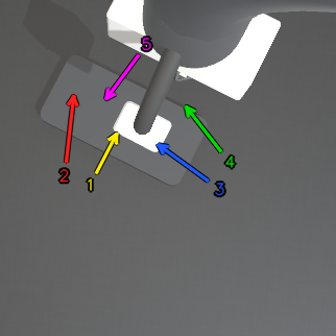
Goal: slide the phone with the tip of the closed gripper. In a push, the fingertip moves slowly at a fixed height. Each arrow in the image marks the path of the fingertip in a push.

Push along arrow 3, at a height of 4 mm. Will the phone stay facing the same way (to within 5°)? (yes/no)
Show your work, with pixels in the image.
The push goes from (207, 180) to (158, 145).
In the image, it goes mostly left.
The center of mass is at (123, 120).
The push's line passes through the center of mass.
Pushing left, through the center of mass, slides it with almost no turn.
Answer: yes
